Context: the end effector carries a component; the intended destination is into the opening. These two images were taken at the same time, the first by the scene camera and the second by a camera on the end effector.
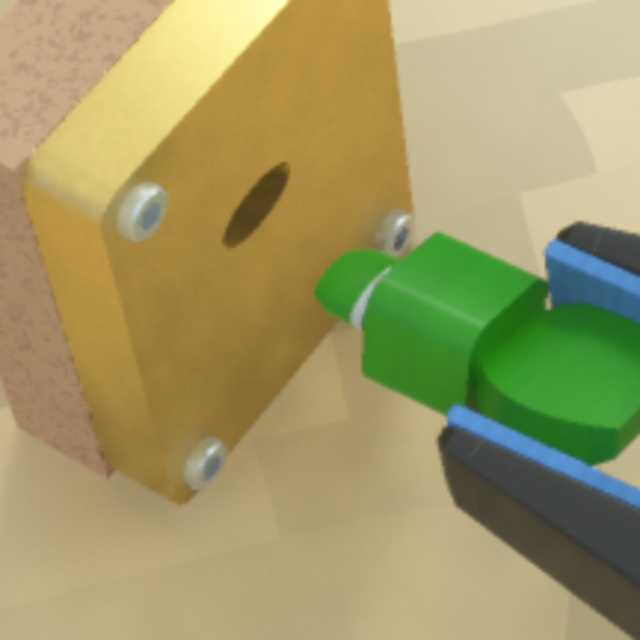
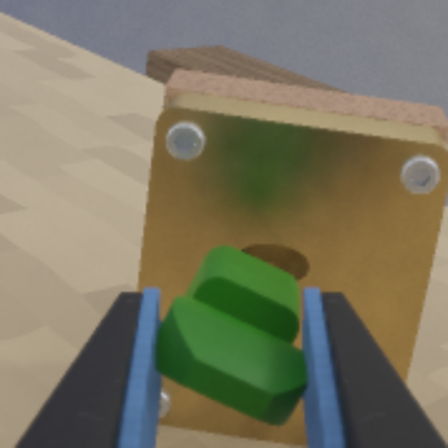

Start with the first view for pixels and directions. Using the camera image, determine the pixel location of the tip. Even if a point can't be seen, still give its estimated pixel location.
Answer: (337, 273)
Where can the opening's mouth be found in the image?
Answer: (256, 205)
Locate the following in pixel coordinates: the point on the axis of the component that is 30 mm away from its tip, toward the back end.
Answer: (563, 379)
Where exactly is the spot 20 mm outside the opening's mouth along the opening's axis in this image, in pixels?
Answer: (399, 280)
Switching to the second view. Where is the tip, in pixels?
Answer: (243, 277)
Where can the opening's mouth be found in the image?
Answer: (273, 263)
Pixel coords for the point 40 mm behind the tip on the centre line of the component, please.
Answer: (227, 389)
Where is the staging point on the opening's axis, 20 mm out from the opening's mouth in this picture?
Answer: (267, 314)
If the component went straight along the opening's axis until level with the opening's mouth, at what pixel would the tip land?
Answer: (249, 241)
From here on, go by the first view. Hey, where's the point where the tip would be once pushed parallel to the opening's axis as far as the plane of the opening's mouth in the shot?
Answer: (228, 215)
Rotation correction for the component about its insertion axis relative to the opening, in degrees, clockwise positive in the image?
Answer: -18
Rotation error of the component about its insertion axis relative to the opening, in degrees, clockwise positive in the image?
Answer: +18
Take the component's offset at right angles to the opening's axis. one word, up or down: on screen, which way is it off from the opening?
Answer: down
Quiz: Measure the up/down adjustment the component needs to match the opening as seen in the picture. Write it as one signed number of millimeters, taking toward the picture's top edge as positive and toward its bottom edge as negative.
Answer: +2.5 mm
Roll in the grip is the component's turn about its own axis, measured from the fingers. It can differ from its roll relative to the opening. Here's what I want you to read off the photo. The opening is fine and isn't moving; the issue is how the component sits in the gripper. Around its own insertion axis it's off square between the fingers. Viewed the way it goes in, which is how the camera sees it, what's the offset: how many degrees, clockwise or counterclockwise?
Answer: 26 degrees clockwise
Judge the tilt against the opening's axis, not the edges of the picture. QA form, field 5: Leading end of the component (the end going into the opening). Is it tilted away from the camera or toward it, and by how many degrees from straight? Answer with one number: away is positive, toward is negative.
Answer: 3°
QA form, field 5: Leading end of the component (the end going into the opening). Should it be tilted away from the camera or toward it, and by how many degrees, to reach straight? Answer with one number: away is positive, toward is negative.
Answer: -3°
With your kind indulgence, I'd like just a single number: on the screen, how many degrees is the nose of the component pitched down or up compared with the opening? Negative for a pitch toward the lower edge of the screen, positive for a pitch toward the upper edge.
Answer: -2°
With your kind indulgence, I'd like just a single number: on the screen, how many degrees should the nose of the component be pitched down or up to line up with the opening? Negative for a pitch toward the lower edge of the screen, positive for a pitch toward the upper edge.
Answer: +2°
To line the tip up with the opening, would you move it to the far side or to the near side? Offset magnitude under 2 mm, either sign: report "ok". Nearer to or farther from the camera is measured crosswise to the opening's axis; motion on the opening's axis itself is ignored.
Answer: far side
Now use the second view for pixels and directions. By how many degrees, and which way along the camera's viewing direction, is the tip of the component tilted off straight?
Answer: 4° away from the camera
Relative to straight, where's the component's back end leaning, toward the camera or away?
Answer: It's leaning toward the camera.
